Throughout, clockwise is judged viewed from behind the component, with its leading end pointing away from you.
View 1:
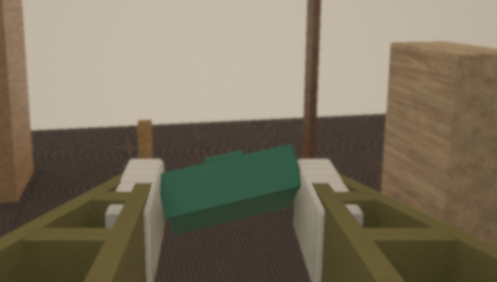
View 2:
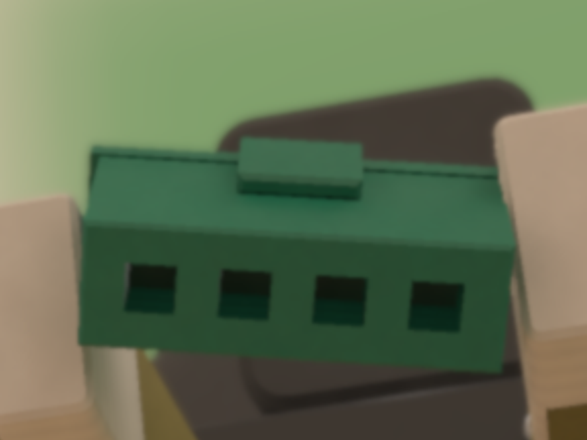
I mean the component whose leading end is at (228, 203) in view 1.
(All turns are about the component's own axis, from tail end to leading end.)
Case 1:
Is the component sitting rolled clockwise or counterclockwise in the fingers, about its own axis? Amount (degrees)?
counterclockwise, 13.4°

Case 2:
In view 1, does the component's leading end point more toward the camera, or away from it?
away
